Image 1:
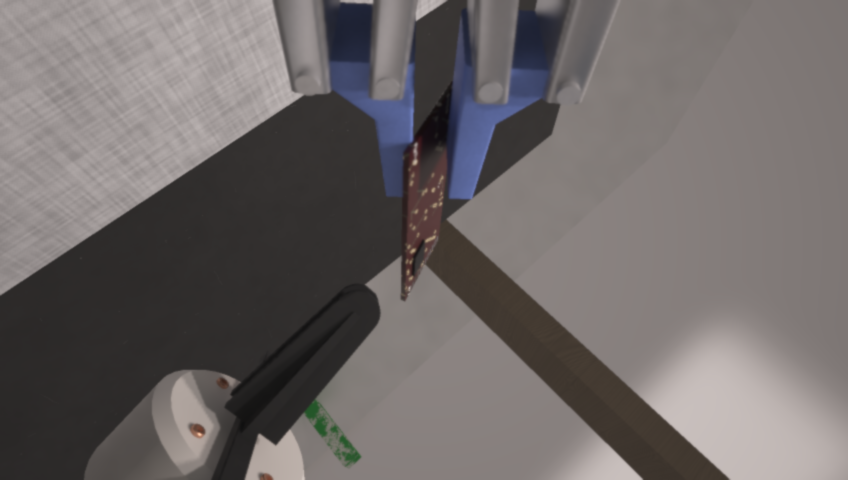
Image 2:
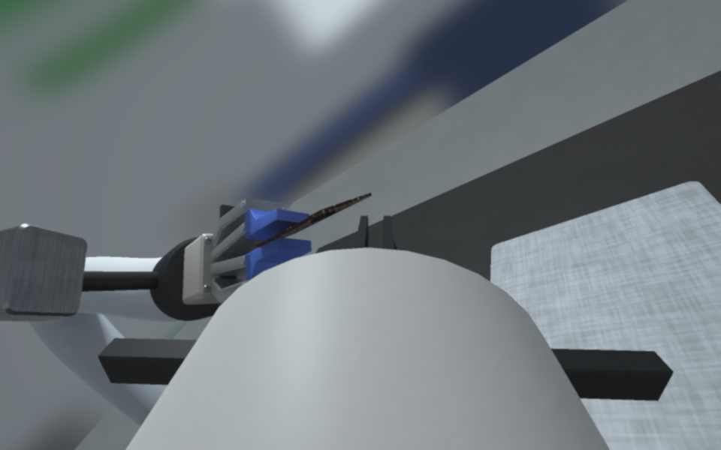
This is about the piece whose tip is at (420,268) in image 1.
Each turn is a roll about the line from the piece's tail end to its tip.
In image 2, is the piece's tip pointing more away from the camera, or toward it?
toward
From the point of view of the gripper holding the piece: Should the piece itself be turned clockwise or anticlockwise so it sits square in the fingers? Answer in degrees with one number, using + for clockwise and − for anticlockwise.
-23.9
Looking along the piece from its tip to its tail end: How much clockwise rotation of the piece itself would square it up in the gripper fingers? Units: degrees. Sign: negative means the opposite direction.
23.9
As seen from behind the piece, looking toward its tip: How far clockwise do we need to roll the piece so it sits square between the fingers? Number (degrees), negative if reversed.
-23.9
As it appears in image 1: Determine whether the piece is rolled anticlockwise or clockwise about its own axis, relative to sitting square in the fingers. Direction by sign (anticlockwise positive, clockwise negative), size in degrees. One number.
-23.9
